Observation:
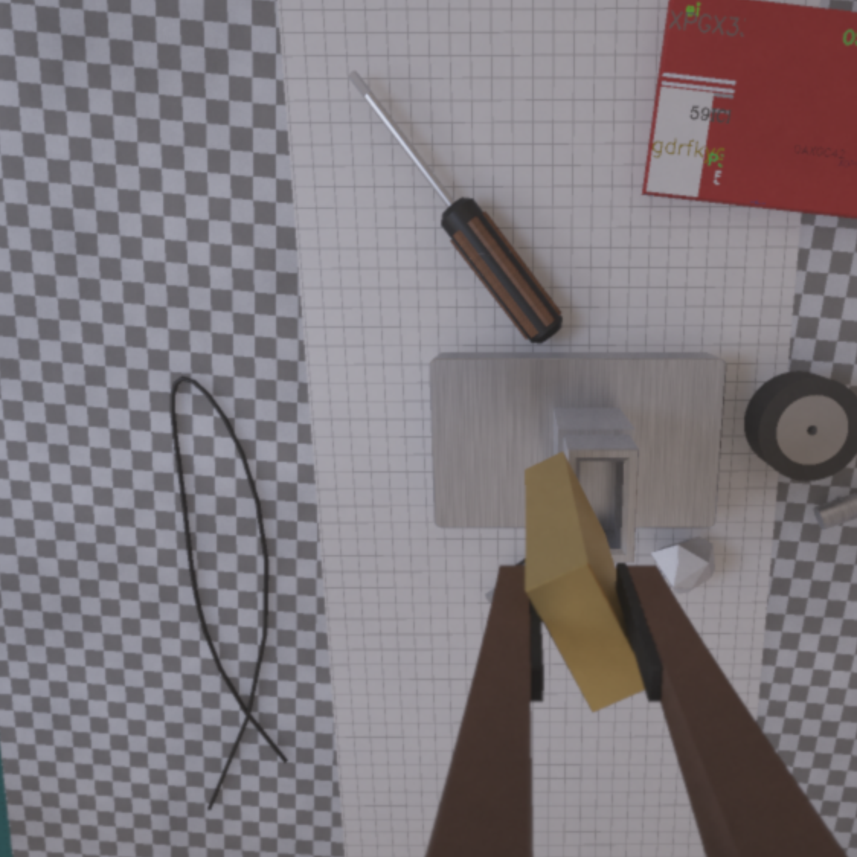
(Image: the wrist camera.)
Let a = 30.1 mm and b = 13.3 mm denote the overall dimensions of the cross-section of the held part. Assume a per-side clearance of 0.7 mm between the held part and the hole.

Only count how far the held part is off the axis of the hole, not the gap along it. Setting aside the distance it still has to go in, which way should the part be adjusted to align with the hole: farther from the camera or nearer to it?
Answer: Farther
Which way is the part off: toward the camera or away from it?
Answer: Toward the camera, 10 mm.
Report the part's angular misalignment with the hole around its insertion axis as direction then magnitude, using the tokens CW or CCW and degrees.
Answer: CCW 27
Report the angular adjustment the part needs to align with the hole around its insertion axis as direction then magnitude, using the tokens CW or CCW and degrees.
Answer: CW 27
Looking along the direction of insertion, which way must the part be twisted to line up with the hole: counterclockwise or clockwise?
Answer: clockwise
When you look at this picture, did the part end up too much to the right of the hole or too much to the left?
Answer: left
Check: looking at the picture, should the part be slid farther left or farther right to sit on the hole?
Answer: Farther right
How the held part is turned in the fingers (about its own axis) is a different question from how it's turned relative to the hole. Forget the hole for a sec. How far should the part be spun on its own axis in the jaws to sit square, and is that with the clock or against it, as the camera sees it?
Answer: 27 degrees with the clock
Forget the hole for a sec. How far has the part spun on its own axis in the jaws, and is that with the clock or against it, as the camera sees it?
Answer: 27 degrees against the clock
